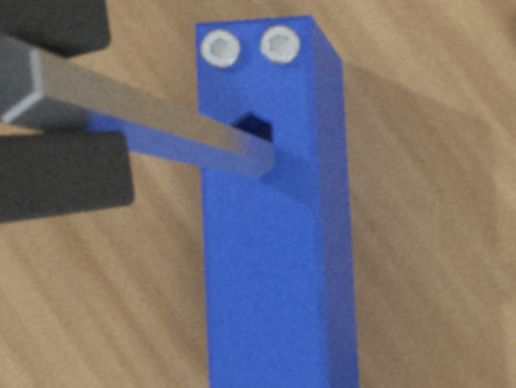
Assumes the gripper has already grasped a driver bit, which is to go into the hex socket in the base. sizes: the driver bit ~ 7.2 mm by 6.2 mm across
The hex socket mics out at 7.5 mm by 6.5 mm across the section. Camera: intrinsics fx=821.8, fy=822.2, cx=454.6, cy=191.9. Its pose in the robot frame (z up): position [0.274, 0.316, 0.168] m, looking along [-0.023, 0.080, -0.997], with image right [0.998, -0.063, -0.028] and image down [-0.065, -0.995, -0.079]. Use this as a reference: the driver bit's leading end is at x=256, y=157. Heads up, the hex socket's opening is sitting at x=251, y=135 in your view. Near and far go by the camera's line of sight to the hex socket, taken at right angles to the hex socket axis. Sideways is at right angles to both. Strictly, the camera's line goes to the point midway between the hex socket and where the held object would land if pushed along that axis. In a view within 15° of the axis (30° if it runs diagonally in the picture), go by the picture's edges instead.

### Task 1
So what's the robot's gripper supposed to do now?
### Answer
Twist the driver bit 3.9° clockwise, as seen from its tail end. Move the driver bit 0.0028 m up in the image and 0.0031 m away from the camera. Then push it straight in.
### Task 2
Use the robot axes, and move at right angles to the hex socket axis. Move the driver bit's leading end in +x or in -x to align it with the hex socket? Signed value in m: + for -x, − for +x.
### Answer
+0.0013
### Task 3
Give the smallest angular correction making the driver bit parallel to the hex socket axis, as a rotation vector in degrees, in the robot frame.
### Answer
[-2, 0, 0]
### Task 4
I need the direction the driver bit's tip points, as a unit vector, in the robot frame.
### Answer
[0.00, 0.04, -1.00]
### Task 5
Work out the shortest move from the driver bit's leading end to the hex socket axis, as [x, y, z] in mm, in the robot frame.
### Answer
[-1.3, 4.0, 0.0]
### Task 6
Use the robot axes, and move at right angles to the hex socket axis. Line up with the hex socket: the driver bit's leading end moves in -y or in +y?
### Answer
+y
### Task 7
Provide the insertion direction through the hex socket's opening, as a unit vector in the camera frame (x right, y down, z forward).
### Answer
[0.03, 0.08, 1.00]
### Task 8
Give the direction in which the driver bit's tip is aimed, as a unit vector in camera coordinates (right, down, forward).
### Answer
[0.03, 0.04, 1.00]
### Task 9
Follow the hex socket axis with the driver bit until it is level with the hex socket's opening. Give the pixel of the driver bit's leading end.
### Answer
x=260, y=159
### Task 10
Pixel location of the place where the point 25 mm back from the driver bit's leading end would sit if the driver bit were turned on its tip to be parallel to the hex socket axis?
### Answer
x=205, y=134
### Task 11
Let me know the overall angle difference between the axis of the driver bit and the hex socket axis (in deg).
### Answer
2.2°
